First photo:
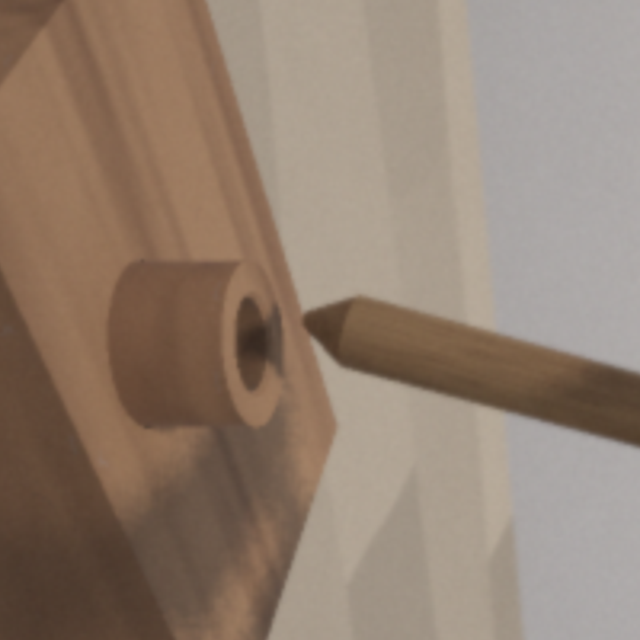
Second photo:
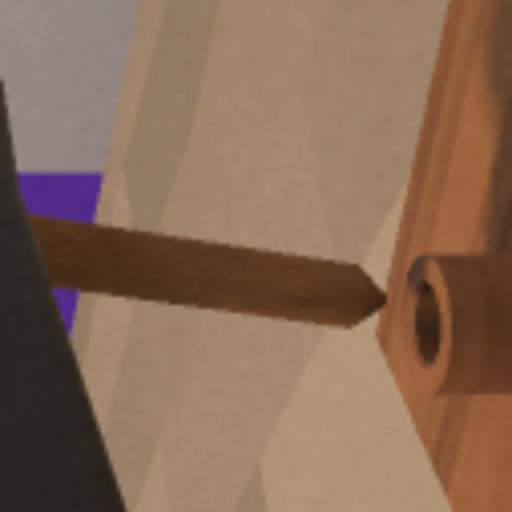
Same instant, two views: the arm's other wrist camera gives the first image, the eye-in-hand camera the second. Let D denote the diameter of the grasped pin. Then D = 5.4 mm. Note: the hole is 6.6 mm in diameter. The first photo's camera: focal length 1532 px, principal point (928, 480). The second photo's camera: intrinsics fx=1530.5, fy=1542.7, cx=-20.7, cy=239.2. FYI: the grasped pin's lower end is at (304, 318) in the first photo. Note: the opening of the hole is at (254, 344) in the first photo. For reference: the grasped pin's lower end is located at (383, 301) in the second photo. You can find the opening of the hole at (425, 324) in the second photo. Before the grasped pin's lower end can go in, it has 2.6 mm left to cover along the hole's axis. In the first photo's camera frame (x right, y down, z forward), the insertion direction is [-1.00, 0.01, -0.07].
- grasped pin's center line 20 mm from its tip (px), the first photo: (583, 395)
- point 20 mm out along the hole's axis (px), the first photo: (547, 342)
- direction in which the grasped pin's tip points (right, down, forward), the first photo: [-0.95, -0.26, -0.16]
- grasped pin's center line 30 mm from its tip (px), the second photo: (51, 252)
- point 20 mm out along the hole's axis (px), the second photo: (184, 328)
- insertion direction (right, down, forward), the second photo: [1.00, -0.01, 0.07]
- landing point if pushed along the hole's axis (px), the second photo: (414, 300)
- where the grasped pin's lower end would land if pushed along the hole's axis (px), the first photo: (266, 318)

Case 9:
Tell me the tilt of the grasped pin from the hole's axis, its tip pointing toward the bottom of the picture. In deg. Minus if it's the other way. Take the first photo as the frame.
-16

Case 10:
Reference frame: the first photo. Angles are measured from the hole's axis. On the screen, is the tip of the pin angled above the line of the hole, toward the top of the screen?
Yes

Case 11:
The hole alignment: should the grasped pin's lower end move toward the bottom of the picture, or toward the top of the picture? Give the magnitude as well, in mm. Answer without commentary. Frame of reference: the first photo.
down, 1.8 mm

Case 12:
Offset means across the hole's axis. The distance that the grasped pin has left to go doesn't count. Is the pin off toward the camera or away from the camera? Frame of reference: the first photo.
away from the camera

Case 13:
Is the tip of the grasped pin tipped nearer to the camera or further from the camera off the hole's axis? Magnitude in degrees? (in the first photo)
nearer, 4 degrees
